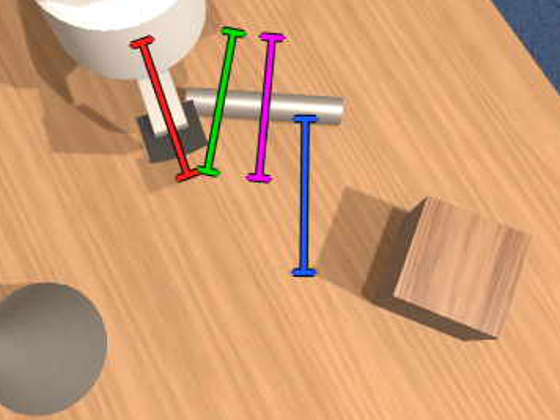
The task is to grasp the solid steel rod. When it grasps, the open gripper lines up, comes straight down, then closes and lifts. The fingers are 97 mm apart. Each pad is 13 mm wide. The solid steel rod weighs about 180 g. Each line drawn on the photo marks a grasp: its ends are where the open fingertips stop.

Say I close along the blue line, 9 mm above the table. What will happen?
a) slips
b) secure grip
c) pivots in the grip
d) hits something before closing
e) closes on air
d
